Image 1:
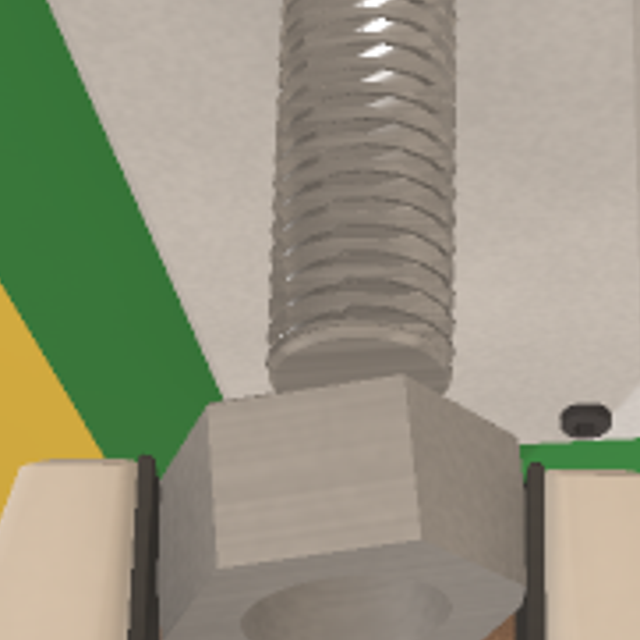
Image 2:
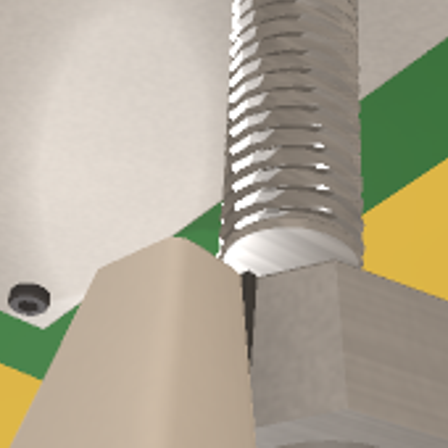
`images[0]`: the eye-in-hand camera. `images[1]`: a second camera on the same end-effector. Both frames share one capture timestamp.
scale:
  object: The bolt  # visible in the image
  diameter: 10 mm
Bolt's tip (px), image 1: (359, 381)
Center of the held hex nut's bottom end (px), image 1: (331, 459)
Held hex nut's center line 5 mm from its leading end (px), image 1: (340, 552)
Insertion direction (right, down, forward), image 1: [0.04, -0.95, 0.32]
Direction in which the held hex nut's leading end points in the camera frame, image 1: [-0.07, -0.94, 0.33]
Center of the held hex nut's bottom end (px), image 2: (308, 330)
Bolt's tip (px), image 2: (290, 266)
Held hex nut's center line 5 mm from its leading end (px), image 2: (313, 414)
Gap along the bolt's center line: 6 mm
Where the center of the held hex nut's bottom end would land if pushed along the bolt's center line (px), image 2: (308, 243)
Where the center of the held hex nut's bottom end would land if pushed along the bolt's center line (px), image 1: (334, 355)

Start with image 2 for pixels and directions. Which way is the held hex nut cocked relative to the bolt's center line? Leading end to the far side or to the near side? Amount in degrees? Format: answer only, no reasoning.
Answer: Near side, 4°

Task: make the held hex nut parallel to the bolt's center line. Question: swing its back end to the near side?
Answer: Yes

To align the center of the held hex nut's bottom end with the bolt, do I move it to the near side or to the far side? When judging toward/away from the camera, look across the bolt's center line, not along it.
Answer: Far side

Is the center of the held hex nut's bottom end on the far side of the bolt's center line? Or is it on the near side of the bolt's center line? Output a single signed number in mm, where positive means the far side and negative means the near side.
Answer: -3

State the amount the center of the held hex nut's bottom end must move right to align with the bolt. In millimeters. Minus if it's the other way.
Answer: -1
